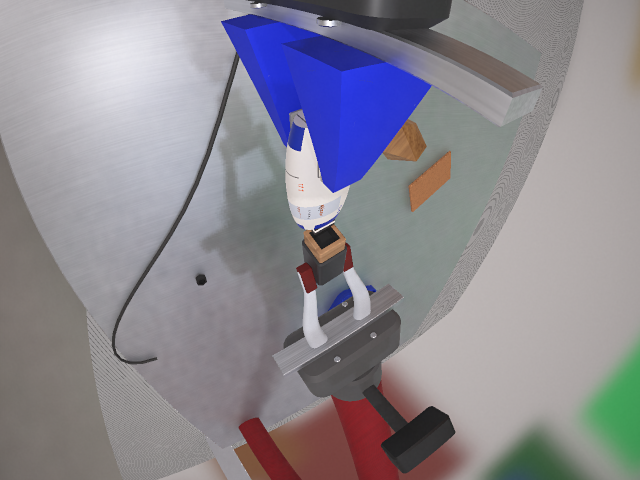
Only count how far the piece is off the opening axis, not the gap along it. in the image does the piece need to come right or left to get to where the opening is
right
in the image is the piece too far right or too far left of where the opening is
too far left
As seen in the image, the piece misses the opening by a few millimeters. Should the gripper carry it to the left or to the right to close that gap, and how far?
To the right, 3.4 mm
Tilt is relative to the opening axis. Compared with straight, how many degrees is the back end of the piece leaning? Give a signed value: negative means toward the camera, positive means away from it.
+4°
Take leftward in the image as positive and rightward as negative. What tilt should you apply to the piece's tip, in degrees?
-2°
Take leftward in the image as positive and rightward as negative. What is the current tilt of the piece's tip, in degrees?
2°
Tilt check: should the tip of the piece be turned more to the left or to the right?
right
